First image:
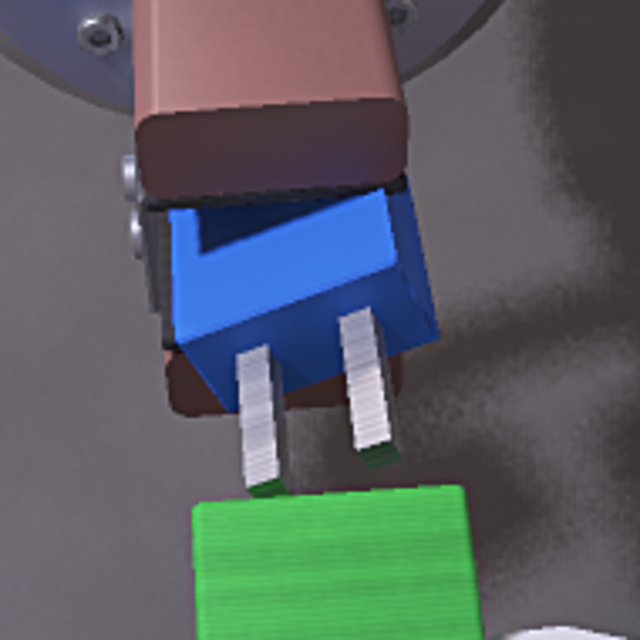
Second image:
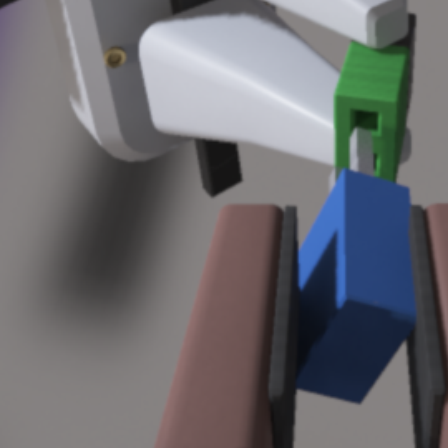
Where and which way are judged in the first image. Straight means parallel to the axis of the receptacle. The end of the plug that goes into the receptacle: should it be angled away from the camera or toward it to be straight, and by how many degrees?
Away from the camera, 11.3°
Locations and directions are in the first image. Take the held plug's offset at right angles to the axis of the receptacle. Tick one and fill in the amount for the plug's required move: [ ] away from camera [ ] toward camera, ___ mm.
Away from camera, 1.7 mm
